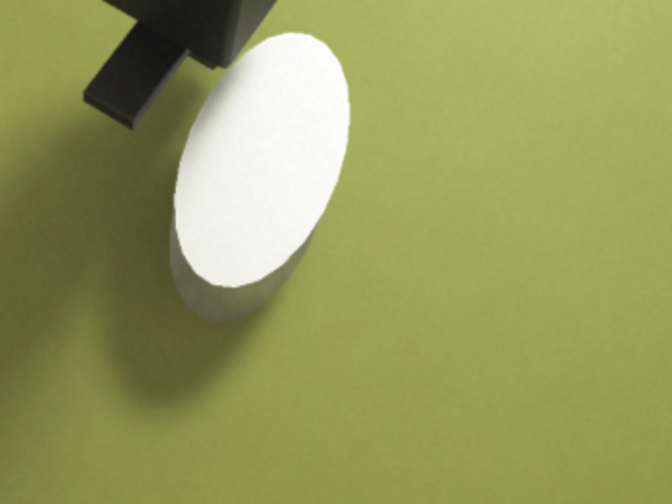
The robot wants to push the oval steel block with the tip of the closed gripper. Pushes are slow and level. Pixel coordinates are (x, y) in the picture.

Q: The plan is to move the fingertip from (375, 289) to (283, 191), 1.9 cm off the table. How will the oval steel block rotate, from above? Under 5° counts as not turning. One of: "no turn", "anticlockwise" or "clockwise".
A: no turn
